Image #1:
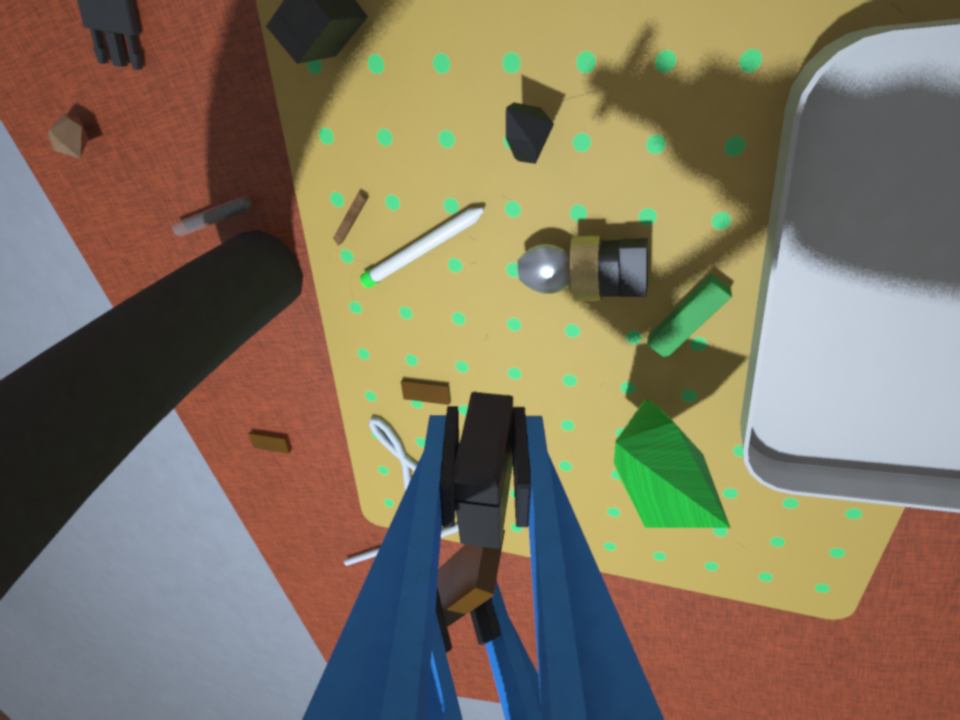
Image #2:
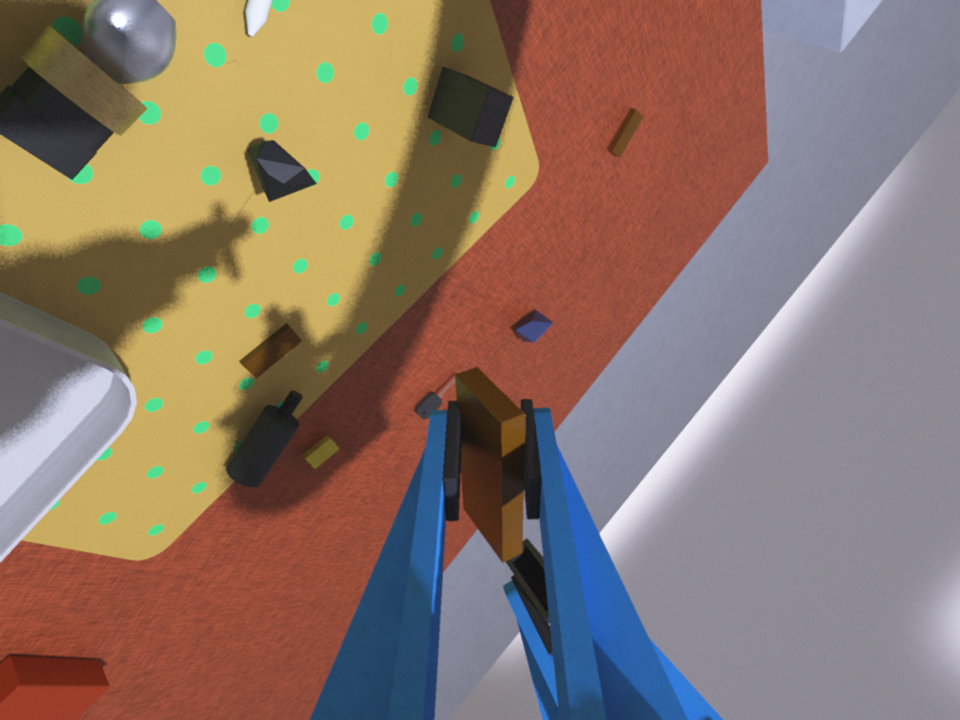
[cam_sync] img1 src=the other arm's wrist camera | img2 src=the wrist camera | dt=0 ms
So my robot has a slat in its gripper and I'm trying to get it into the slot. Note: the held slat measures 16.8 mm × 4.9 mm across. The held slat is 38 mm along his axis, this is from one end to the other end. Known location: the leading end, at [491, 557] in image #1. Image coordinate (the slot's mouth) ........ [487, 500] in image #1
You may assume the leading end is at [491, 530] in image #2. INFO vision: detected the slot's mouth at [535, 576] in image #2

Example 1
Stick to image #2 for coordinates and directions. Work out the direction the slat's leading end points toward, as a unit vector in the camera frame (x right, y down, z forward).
[0.02, 0.82, 0.57]
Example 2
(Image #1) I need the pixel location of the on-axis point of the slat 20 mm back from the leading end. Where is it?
[460, 582]
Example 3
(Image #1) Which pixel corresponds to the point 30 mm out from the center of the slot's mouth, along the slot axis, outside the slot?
[491, 562]
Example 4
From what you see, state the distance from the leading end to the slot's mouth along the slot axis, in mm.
27.8 mm
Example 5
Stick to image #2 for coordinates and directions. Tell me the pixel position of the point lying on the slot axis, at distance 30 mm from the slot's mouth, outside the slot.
[488, 526]
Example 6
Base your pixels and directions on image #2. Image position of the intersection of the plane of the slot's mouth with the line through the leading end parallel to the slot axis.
[535, 576]
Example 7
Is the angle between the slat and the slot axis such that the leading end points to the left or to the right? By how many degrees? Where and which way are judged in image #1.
Right, 25°
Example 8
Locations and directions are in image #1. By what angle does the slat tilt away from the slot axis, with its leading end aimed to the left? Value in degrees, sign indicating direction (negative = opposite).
-25
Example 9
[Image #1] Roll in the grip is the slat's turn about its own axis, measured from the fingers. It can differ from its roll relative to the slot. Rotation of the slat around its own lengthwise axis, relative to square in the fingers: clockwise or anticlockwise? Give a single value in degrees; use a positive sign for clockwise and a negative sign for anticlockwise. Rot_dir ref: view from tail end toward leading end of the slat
-30
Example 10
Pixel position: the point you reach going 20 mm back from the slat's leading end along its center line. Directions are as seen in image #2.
[490, 464]
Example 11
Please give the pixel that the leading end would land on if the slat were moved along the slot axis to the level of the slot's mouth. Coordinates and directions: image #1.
[487, 500]
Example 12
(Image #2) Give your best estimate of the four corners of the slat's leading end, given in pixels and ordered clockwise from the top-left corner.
[463, 509], [482, 500], [522, 553], [502, 563]
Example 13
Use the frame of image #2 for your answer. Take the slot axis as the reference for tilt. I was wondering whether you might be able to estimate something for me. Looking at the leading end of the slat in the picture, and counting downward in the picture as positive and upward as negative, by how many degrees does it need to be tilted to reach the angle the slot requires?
-13°
